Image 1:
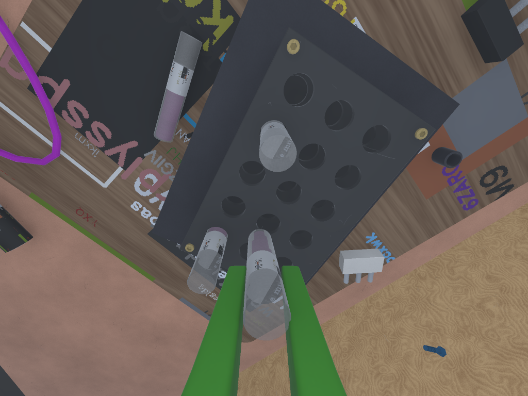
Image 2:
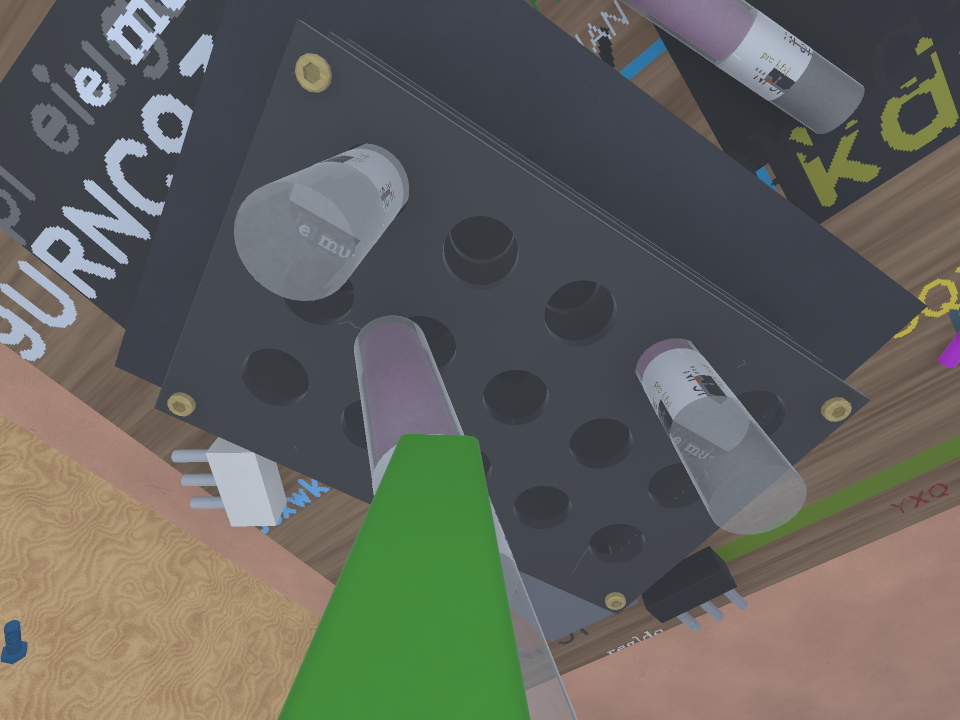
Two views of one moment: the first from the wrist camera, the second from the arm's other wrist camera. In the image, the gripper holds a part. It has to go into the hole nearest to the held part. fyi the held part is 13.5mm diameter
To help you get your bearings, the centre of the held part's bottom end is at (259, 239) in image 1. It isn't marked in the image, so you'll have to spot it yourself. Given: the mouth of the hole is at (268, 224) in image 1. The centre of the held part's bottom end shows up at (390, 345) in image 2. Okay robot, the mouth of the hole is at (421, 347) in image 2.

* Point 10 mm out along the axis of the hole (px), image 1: (268, 233)
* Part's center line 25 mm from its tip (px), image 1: (261, 256)
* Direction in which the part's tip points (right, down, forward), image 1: [-0.05, -0.14, 0.99]
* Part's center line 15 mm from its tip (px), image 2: (401, 389)
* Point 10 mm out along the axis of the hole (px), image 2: (415, 371)
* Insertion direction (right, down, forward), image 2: [0.02, -0.46, 0.89]
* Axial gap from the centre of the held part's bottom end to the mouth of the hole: 9.3 mm
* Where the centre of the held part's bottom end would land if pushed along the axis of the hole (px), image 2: (398, 324)
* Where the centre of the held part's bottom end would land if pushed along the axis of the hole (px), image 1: (260, 230)
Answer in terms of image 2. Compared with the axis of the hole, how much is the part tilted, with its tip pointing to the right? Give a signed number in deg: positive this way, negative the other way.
-17
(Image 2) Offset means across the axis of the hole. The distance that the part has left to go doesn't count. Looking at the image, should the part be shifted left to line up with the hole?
No
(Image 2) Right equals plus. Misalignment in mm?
-6.1 mm
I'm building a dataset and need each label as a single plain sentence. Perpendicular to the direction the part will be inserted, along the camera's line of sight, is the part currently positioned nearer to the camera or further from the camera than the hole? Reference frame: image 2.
It is positioned nearer to the camera.
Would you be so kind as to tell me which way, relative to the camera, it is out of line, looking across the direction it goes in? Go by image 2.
Toward the camera
